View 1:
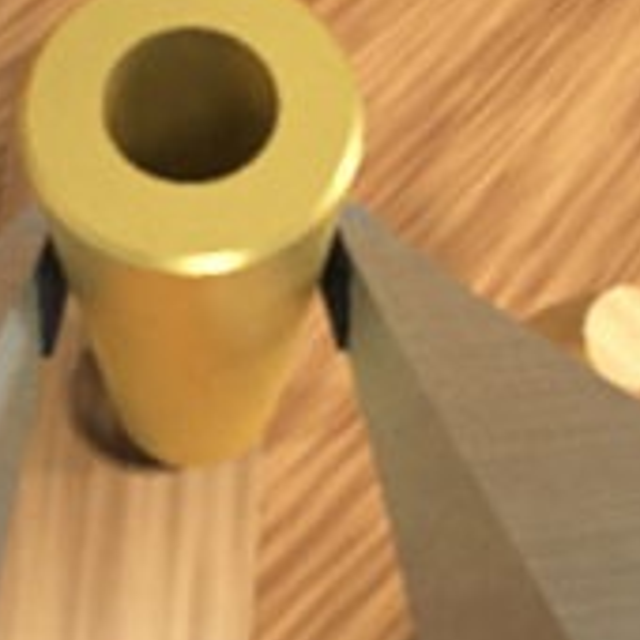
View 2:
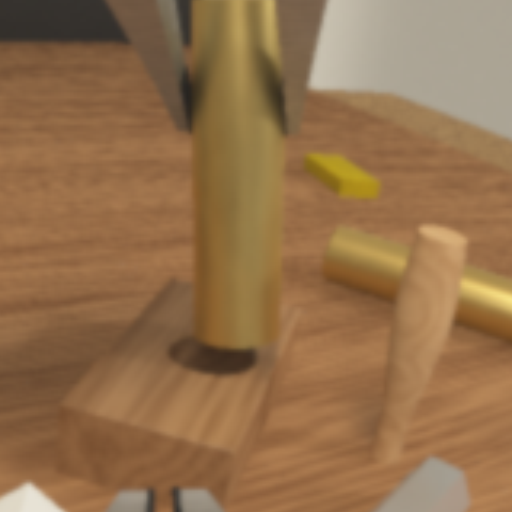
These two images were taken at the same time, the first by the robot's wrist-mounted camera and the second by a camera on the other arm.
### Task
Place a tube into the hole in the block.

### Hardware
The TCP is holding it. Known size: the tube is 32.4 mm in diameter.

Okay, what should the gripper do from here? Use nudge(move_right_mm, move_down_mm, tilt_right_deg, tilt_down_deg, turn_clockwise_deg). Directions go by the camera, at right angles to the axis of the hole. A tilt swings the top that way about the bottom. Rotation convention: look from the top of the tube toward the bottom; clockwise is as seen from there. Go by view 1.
nudge(-8.4, -0.9, 9, 6, 0)

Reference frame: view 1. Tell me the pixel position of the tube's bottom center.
(195, 388)

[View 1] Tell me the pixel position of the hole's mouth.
(148, 389)

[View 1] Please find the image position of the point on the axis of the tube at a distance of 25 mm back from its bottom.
(195, 359)

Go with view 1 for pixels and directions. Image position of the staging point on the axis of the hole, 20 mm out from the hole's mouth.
(159, 377)

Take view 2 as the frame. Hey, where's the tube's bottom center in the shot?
(236, 333)

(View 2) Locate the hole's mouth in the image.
(211, 351)

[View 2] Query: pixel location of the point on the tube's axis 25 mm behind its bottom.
(237, 268)

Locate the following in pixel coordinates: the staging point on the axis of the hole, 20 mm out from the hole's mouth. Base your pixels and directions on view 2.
(218, 304)

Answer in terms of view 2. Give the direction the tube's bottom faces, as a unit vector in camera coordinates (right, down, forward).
[0.01, 0.94, 0.34]

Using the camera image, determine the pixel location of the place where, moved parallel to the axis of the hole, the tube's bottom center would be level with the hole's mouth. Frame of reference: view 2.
(232, 357)

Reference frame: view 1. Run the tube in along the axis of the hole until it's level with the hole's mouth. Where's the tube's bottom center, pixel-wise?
(188, 394)

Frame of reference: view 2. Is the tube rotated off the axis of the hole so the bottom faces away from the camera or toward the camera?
toward

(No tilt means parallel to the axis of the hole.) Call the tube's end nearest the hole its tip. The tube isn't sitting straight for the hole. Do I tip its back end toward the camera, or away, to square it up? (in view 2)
Toward
